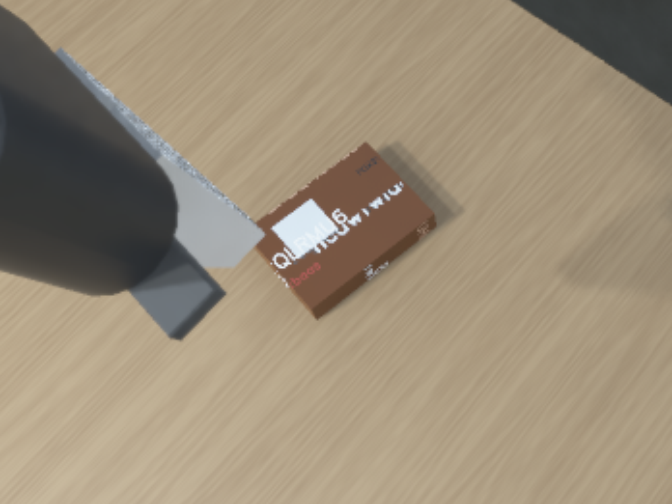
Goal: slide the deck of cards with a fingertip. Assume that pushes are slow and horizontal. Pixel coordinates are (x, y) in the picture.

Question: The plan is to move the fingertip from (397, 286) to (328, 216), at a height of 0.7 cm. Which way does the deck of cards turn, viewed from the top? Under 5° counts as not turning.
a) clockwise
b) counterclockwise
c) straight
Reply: c
